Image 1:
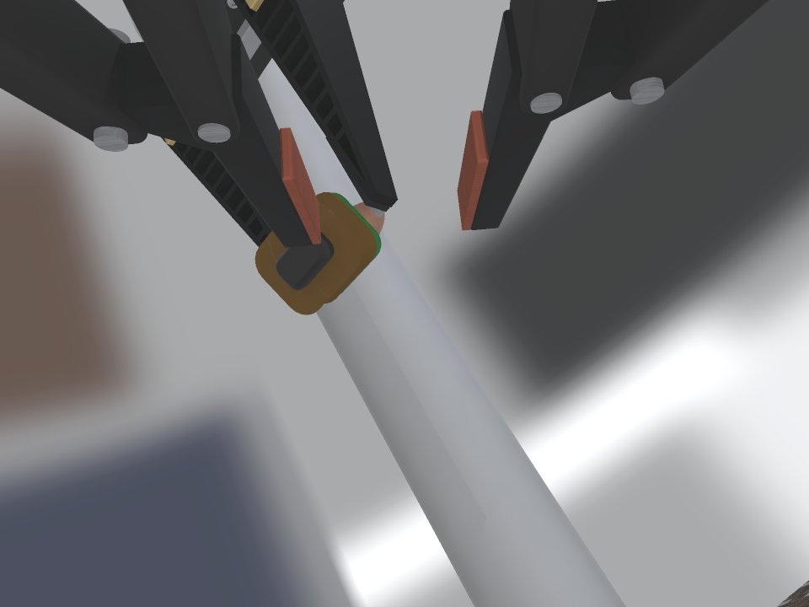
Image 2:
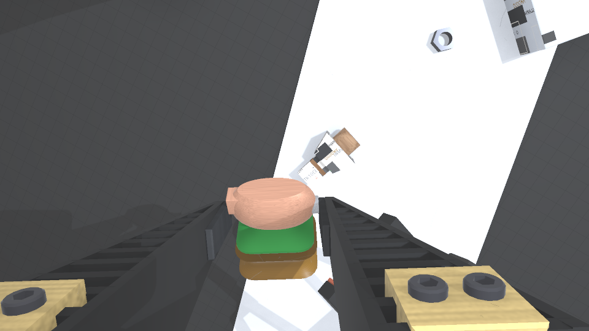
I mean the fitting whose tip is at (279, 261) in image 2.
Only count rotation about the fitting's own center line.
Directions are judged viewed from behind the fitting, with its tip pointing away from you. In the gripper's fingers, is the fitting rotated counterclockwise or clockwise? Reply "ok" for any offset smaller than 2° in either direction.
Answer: ok
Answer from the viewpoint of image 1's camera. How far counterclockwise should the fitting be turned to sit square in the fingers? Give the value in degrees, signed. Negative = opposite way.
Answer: 0.0
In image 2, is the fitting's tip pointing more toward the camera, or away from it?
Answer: Away
